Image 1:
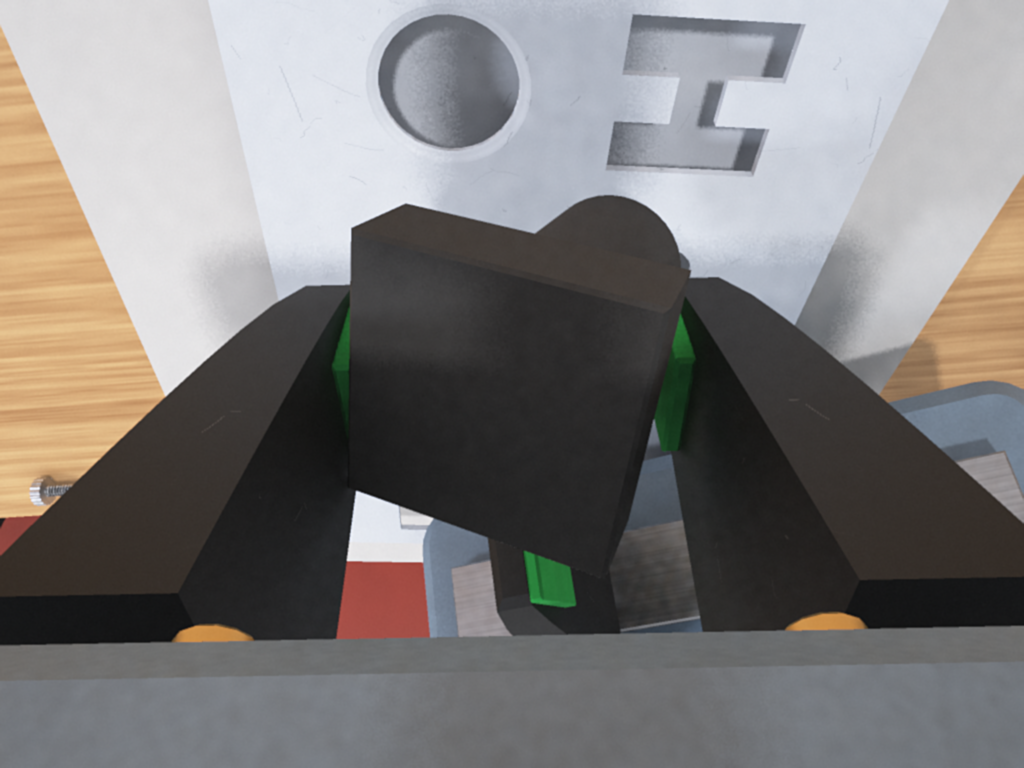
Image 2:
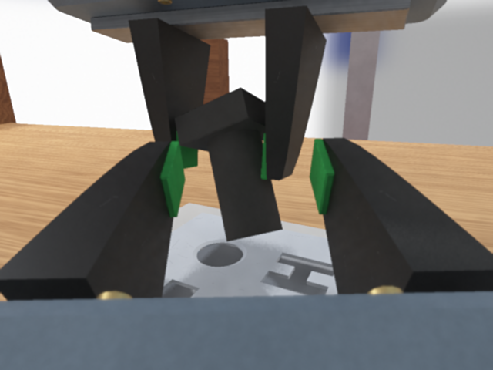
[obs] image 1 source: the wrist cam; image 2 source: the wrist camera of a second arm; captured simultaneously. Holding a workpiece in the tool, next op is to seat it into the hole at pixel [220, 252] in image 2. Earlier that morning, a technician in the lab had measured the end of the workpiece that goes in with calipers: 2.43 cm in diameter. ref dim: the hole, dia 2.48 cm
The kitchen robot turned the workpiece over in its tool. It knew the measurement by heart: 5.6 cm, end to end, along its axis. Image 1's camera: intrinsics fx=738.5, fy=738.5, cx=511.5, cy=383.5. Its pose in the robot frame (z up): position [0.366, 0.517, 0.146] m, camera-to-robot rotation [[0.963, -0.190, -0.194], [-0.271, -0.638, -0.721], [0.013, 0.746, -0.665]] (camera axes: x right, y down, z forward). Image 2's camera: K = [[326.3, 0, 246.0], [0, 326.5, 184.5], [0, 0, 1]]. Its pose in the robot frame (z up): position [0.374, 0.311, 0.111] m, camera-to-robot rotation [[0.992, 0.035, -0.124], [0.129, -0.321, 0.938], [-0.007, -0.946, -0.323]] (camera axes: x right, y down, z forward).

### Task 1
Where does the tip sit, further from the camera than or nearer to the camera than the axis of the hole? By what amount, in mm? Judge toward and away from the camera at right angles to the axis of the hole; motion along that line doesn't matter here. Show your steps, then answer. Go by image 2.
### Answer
Image 2: tip at [254, 235], hole at [220, 252]
Image 1: tip at [609, 266], hole at [448, 90]
Let g be the gap along the axis, d the offset away from image 2's camera, and s the offset to the right in image 2
s ≈ 16.5 mm
In image 2 it looks 6.1 mm out along the axis: 0.86 g + 0.51 d - 0.03 s = 6.1
In image 1 it looks 24.5 mm out along the axis: 0.45 g - 0.74 d - 0.5 s = 24.5
Solving: g = 24.9 mm, d = -29.1 mm
=> 29.1 mm nearer
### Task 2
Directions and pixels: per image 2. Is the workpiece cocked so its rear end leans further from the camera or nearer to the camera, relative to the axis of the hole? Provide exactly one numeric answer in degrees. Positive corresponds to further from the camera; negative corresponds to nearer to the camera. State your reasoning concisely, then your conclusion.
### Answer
If it were straight, the workpiece would be seen about 62° from end-on
It's seen about 90° from end-on
Its rear end leans 90 - 62 = 28° further from the camera, so its tip points nearer to the camera
=> +28
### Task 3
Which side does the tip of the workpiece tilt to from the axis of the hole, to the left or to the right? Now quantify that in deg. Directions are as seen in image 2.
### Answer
11 deg right
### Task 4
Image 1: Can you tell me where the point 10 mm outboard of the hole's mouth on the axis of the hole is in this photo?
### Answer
[446, 119]
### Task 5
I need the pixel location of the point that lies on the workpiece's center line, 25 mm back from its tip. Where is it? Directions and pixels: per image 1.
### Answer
[566, 316]
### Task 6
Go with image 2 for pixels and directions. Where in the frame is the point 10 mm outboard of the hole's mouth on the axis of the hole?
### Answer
[219, 235]
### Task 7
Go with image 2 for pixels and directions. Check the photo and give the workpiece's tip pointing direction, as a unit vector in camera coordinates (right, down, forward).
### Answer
[0.21, 0.96, -0.16]
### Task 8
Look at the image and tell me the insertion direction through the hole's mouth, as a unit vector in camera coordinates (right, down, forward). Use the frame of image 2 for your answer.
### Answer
[0.01, 0.95, 0.32]
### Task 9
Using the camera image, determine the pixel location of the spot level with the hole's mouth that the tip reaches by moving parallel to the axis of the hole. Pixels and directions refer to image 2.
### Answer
[254, 285]
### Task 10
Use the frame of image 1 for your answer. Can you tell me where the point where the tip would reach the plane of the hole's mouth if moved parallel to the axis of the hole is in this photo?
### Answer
[596, 184]
